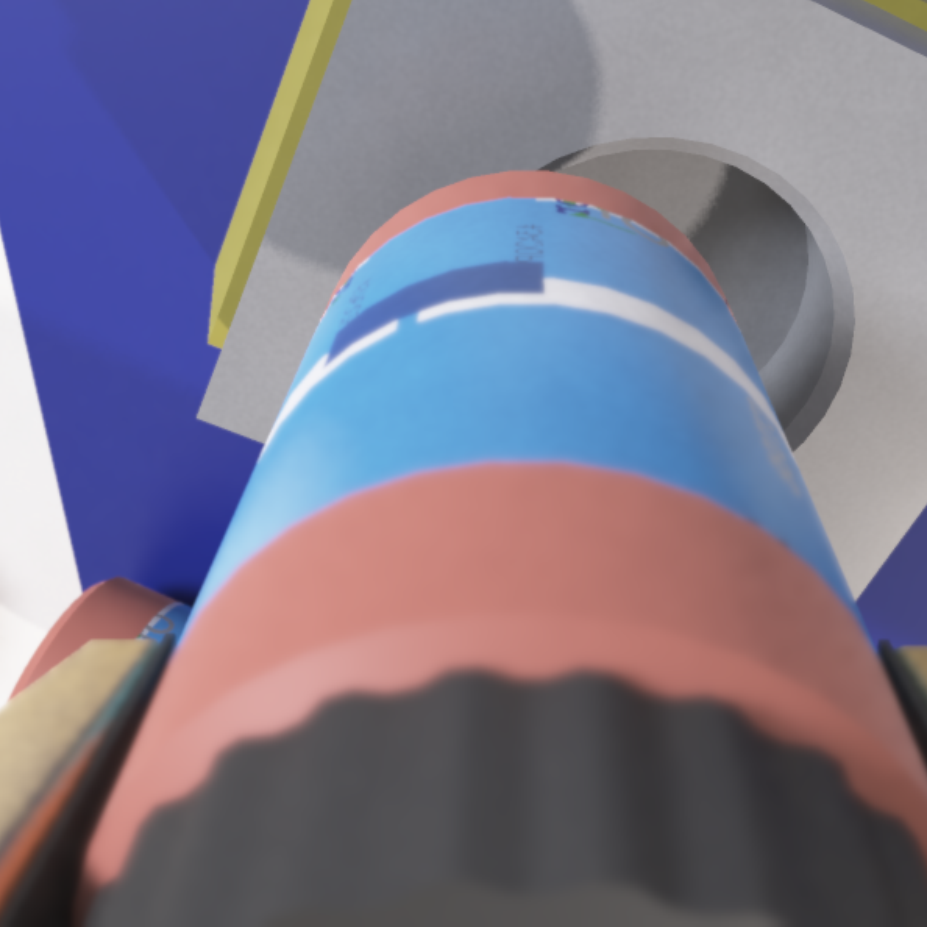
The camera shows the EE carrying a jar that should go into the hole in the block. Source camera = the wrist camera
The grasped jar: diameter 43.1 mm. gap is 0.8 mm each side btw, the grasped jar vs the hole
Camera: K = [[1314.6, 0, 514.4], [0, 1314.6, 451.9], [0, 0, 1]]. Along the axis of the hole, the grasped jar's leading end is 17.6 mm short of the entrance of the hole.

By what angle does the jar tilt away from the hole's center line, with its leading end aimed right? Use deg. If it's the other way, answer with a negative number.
-1
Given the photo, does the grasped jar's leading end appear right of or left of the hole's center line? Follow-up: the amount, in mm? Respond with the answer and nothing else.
left, 13 mm
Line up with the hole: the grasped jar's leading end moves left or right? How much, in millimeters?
right, 13 mm
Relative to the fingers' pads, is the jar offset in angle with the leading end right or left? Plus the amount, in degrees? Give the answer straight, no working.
0 degrees
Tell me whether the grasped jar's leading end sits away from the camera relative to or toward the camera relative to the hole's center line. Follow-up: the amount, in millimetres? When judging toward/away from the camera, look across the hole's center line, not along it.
toward, 6 mm
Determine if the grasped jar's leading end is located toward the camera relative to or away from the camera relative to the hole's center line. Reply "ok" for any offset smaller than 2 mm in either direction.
toward
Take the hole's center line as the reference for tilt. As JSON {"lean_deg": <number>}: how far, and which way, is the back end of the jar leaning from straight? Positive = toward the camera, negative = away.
{"lean_deg": 6}
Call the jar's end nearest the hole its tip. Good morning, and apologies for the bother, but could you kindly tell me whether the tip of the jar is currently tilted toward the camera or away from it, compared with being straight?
Away
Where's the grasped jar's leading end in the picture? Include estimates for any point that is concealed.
(527, 373)
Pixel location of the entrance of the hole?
(644, 340)
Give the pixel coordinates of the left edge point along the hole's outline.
(456, 356)
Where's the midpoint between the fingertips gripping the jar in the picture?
(525, 689)
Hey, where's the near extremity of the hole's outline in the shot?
(634, 156)
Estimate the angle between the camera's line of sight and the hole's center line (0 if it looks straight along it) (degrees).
27 degrees
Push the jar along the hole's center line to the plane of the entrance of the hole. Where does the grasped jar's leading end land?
(528, 301)
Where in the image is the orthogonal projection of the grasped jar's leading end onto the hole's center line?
(656, 414)
